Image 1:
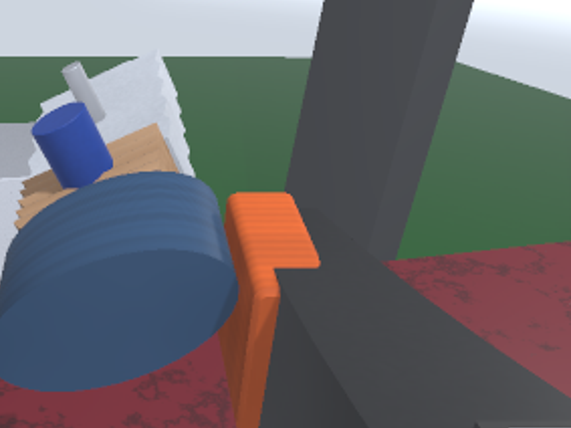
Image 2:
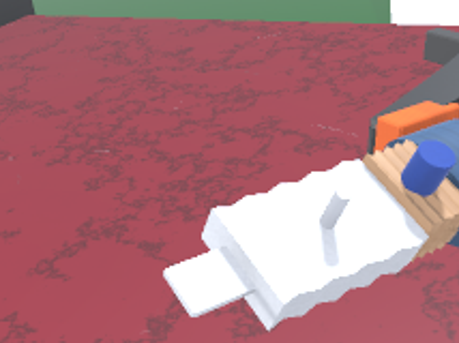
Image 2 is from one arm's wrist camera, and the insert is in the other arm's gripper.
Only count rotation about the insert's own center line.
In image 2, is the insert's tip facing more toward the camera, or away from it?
toward
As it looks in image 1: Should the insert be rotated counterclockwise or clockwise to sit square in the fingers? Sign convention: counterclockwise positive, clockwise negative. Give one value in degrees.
-25
